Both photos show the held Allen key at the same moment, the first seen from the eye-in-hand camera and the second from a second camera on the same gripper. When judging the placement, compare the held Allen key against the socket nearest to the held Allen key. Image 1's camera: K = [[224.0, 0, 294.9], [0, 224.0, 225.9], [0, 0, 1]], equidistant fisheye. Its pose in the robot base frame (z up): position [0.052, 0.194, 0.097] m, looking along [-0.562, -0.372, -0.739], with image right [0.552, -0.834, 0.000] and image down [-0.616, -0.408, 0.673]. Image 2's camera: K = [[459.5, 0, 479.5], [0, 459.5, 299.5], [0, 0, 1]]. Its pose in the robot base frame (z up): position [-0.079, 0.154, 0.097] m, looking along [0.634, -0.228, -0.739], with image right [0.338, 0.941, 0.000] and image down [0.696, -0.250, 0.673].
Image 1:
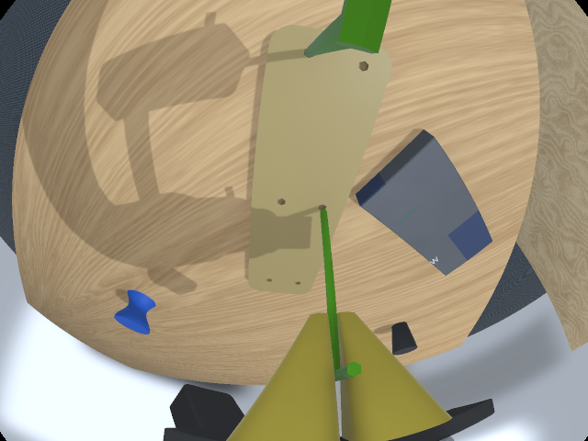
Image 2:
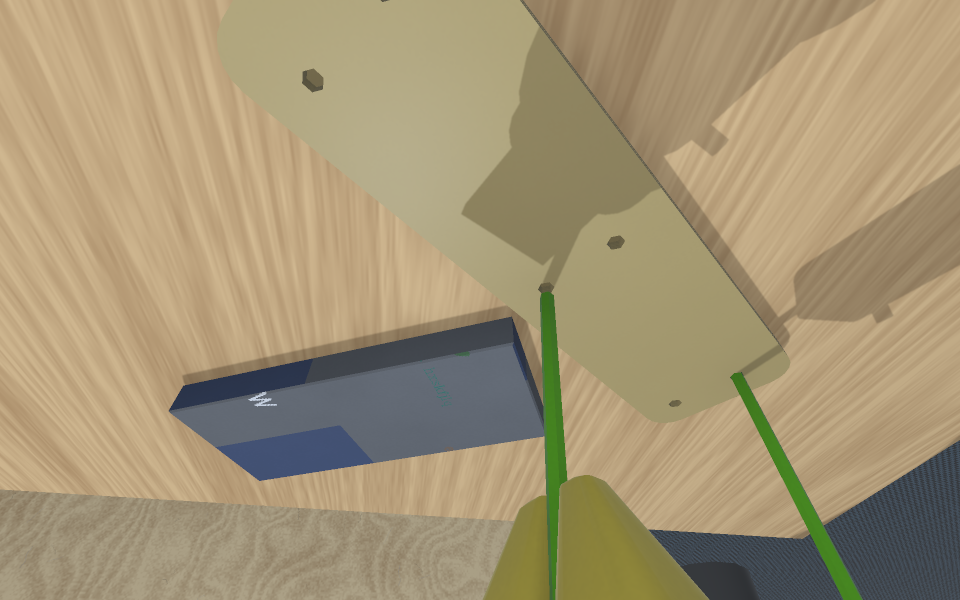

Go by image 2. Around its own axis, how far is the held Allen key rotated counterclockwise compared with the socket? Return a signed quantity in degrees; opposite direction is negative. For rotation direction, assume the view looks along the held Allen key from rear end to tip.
9.9

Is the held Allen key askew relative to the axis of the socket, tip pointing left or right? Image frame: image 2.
Right

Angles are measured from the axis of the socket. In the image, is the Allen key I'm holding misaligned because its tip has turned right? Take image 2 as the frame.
Yes

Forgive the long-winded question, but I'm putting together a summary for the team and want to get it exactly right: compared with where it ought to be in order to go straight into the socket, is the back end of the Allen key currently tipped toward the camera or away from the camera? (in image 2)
Toward
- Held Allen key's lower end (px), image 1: (323,211)
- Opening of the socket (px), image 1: (322,207)
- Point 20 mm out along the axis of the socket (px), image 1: (326,234)
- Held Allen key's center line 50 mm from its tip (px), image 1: (331,305)
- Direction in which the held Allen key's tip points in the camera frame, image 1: [0.01, -0.75, 0.66]
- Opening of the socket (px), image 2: (546,288)
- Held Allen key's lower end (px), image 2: (546,296)
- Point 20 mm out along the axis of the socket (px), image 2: (555,344)
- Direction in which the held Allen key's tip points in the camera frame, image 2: [0.08, -0.61, 0.79]
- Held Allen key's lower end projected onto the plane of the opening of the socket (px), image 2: (545,288)
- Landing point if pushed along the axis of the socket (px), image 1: (322,207)
